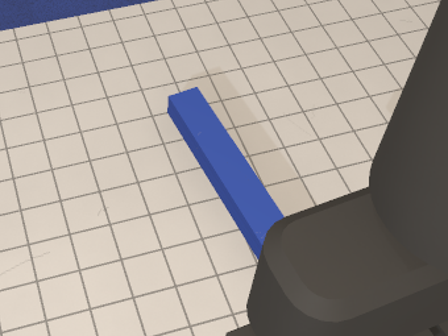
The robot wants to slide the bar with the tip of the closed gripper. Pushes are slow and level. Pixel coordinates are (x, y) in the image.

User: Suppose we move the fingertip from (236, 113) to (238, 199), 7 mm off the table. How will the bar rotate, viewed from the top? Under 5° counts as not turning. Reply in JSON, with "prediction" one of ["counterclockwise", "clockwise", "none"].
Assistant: {"prediction": "counterclockwise"}
